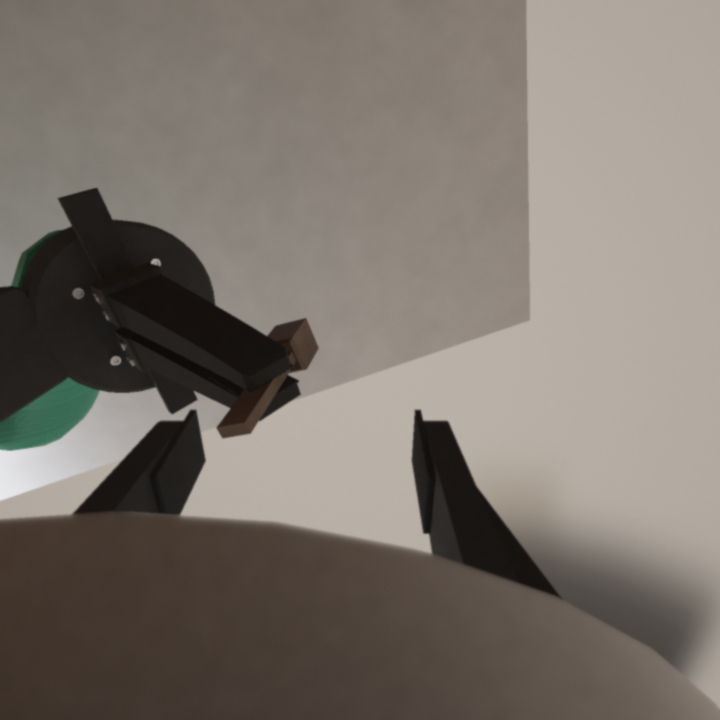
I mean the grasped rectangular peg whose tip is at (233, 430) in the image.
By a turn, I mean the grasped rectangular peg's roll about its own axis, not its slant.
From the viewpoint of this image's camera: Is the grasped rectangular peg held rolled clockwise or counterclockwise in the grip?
Counterclockwise
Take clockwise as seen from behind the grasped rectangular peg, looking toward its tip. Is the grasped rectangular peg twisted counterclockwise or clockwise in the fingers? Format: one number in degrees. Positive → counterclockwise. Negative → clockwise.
-8
